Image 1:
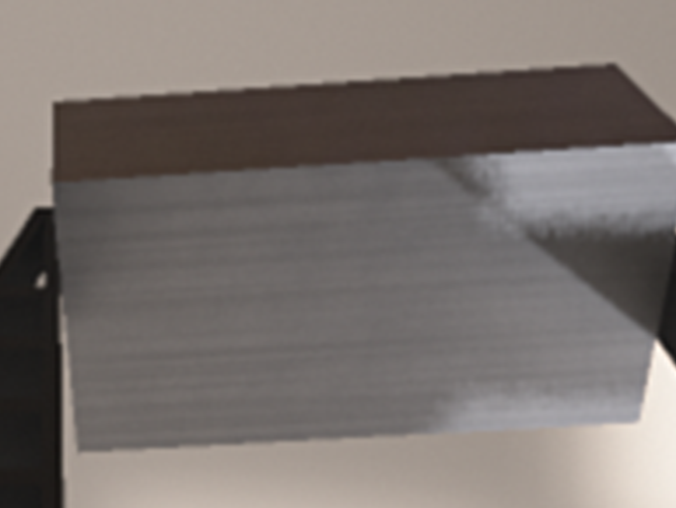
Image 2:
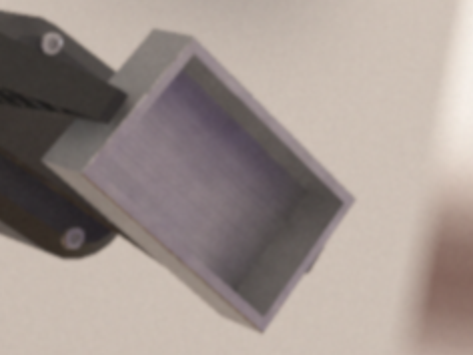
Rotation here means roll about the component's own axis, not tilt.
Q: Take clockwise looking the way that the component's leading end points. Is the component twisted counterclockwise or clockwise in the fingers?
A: Counterclockwise
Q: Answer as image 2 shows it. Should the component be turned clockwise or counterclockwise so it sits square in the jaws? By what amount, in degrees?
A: Counterclockwise, 5°
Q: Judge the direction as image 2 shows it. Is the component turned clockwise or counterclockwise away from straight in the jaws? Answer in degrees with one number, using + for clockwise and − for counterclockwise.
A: +5
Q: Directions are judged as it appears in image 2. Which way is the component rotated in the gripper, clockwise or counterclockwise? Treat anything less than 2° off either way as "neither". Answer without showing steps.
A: Clockwise
